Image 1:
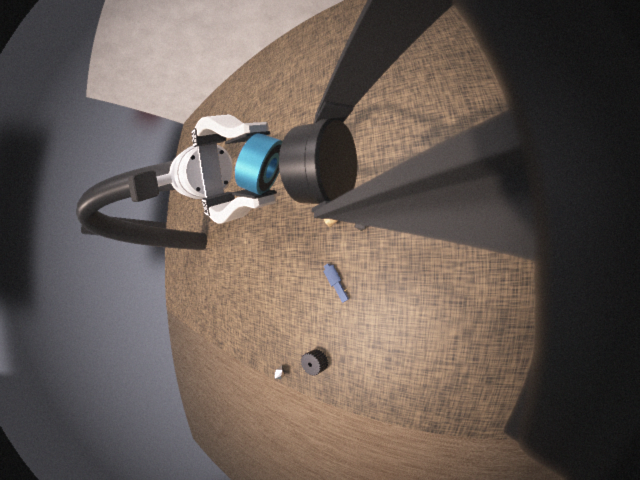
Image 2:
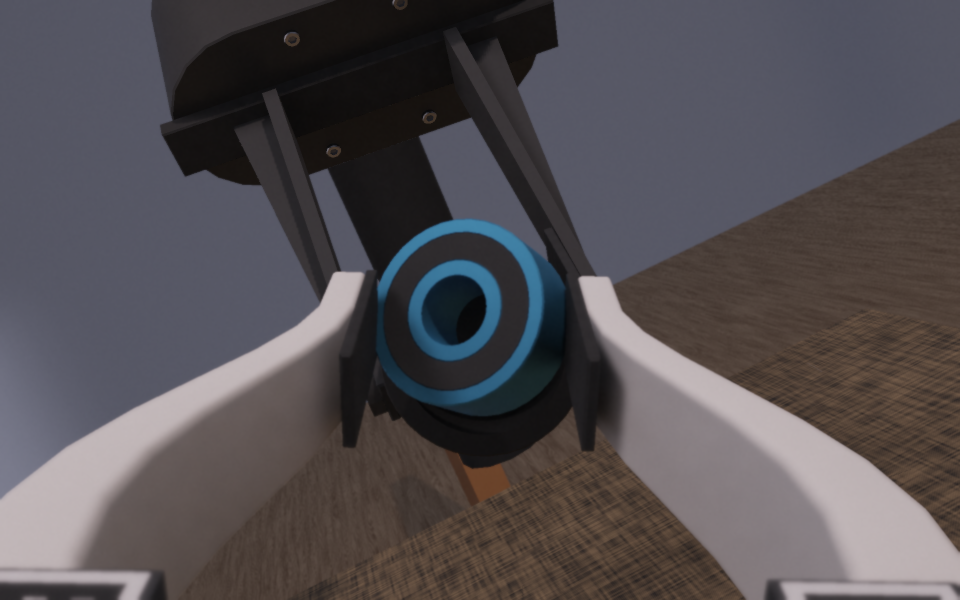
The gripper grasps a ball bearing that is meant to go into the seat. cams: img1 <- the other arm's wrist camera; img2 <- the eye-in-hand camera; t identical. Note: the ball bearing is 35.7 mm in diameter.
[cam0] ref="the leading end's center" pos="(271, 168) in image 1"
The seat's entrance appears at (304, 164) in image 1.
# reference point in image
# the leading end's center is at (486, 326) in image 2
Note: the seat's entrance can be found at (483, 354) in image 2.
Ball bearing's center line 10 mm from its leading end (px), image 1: (257, 162)
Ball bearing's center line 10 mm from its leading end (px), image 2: (464, 315)
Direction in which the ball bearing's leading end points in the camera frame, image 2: [0.42, 0.23, 0.88]
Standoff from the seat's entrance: 18.4 mm
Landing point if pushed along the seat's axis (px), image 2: (485, 317)
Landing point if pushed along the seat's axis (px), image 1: (296, 166)
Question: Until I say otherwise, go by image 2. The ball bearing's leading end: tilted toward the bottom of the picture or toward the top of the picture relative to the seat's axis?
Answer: Down
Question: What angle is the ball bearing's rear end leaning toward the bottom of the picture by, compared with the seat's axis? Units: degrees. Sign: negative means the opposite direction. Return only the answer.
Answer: -18
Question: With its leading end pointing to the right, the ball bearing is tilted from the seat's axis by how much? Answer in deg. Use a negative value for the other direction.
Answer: 25
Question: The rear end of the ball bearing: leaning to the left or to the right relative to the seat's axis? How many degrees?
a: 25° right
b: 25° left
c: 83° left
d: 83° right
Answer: b
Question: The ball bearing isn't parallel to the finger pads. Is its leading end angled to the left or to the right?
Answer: Right
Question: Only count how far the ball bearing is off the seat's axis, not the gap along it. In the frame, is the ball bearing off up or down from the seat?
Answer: up
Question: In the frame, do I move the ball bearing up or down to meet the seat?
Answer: down
